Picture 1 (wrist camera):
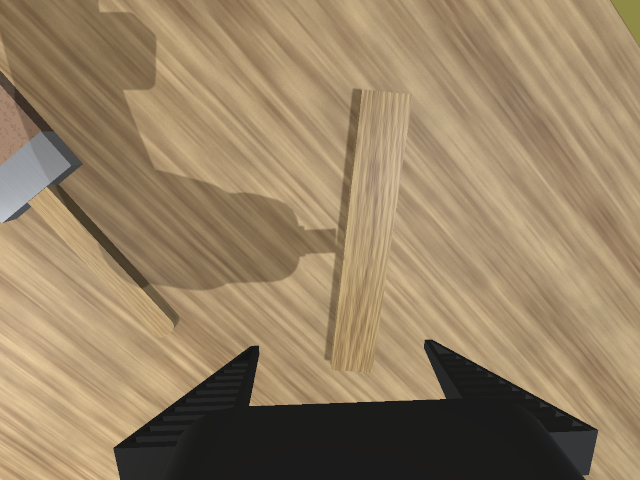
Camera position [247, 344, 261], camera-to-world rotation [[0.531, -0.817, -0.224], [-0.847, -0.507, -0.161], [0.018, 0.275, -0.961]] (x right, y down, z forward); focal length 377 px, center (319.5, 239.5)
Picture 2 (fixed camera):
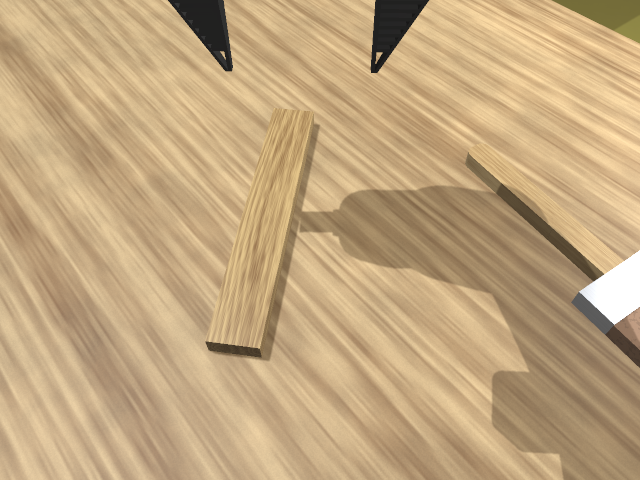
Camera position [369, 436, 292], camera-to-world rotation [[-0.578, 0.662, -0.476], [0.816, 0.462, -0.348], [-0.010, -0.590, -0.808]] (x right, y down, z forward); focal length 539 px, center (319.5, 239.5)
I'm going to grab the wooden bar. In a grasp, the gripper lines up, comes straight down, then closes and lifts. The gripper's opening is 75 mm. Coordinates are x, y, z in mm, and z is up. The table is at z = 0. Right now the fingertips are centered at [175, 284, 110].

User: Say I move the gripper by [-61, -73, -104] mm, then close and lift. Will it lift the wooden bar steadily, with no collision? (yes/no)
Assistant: no
